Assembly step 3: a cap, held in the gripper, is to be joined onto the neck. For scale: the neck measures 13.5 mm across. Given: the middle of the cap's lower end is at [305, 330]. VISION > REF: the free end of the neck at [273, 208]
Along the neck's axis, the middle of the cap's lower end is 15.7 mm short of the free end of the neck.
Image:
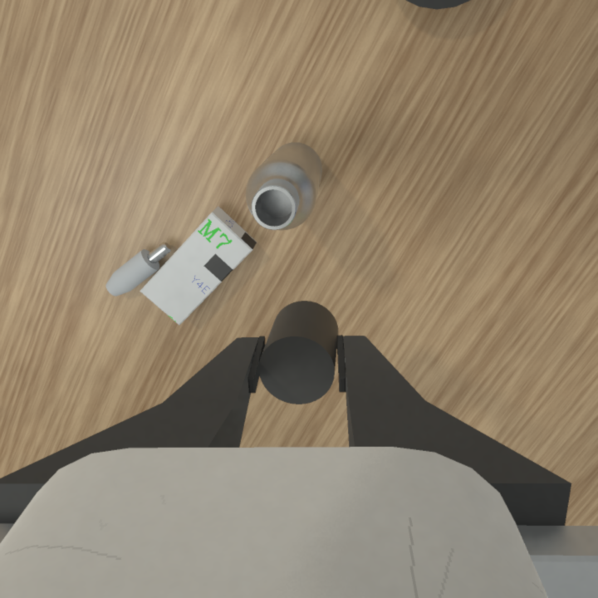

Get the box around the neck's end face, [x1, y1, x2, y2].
[251, 185, 296, 230]
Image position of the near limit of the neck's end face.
[279, 186]
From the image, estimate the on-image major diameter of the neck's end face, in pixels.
46 px
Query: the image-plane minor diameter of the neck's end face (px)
44 px
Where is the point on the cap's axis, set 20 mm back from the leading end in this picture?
[298, 362]
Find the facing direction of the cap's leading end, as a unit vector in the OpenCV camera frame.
[0.11, -0.35, 0.93]
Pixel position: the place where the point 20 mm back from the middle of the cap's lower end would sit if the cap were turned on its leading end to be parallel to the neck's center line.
[301, 362]
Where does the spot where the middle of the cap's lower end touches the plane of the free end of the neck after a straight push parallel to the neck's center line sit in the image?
[308, 310]
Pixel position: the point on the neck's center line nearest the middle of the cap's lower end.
[267, 219]
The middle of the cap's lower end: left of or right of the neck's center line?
right
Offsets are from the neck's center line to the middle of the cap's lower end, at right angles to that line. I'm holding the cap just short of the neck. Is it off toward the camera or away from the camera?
It's off away from the camera.
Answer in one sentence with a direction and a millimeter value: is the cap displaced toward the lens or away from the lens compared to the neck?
It is displaced 28.4 mm away from the lens.
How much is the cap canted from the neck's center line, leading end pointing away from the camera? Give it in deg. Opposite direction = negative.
-1
